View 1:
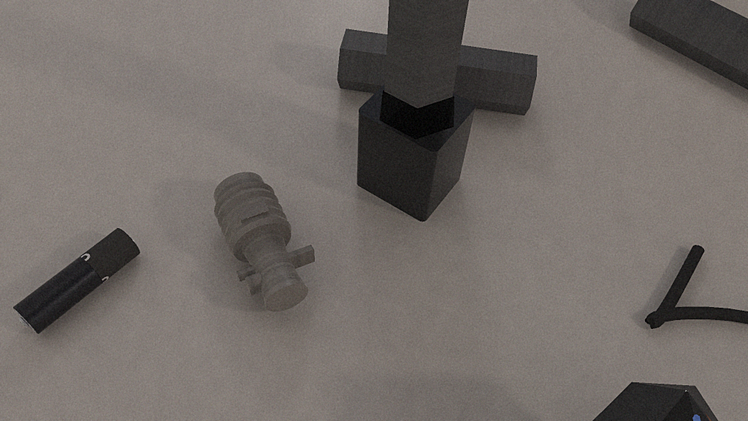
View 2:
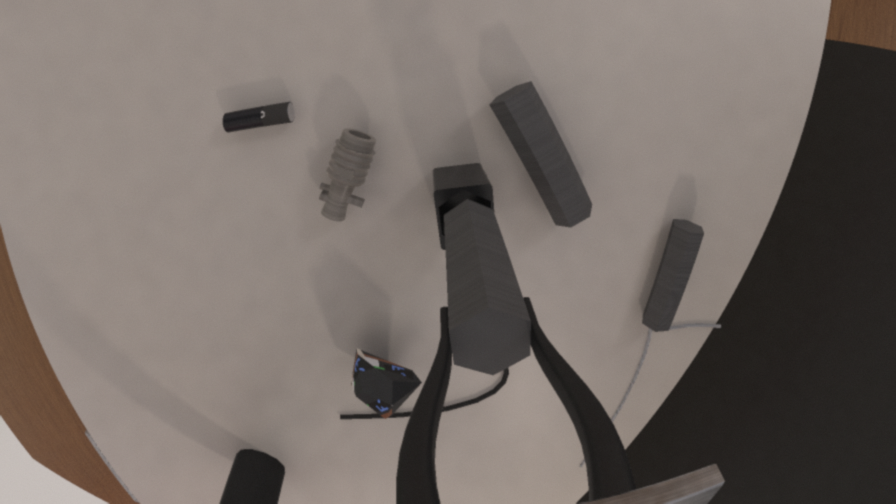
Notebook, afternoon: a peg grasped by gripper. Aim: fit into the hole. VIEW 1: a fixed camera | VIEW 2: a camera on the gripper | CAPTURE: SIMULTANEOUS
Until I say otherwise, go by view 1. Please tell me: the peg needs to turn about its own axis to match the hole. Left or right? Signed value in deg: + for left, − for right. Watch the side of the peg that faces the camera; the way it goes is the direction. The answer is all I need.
0
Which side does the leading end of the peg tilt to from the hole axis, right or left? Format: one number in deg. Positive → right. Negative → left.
0
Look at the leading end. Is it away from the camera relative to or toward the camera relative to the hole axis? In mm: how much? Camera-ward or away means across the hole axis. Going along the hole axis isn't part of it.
Away, 1.6 mm
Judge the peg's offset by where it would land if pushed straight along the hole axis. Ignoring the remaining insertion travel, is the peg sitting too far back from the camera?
Yes.
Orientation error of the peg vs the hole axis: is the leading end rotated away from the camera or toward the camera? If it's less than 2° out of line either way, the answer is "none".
none
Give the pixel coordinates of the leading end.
(419, 80)
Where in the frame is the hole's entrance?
(417, 108)
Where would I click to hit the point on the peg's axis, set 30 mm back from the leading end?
(425, 19)
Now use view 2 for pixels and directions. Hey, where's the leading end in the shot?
(469, 225)
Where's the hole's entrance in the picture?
(465, 218)
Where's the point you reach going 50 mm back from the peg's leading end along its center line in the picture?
(478, 271)
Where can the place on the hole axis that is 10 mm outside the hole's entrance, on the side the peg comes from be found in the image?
(467, 224)
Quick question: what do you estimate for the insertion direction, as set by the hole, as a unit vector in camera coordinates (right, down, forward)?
[-0.05, -0.46, 0.88]
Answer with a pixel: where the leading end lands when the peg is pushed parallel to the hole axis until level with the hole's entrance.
(467, 215)
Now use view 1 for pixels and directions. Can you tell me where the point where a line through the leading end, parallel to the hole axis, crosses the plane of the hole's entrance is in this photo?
(416, 105)
